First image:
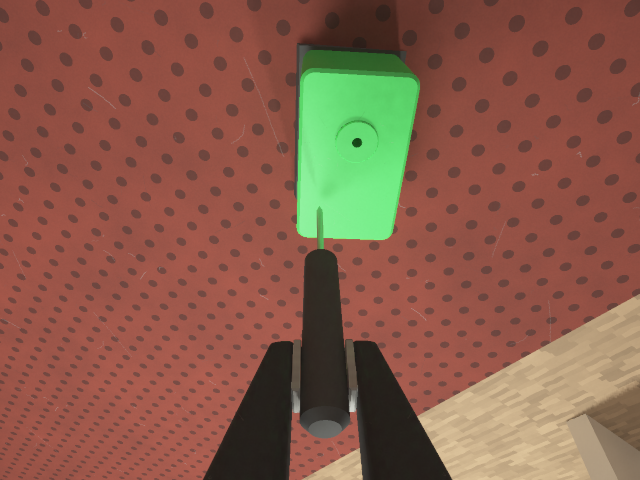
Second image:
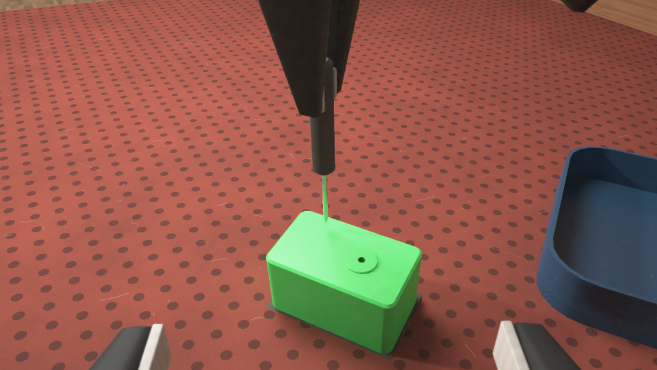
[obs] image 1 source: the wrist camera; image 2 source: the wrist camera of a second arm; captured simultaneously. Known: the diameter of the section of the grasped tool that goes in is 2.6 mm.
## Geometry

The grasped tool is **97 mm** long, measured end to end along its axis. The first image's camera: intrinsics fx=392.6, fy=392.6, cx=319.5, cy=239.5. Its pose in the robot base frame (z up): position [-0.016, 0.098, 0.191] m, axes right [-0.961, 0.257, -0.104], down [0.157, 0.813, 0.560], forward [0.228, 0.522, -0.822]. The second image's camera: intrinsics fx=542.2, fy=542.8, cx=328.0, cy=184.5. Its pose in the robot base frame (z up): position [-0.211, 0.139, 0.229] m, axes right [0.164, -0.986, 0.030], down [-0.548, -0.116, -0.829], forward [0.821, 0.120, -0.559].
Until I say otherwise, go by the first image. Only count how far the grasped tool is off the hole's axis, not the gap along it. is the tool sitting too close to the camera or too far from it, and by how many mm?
too far from the camera, 24.5 mm

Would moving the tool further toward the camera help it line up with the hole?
Yes
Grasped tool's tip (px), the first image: (319, 206)
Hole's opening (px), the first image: (357, 142)
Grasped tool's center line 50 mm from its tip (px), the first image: (321, 285)
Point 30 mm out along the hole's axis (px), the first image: (365, 176)
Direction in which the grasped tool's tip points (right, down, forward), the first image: [-0.01, -0.57, 0.82]
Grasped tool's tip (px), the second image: (326, 223)
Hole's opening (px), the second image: (361, 259)
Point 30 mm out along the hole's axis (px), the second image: (362, 217)
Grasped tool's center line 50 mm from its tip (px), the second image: (323, 148)
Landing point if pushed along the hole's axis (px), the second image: (326, 227)
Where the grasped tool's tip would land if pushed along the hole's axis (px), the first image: (319, 203)
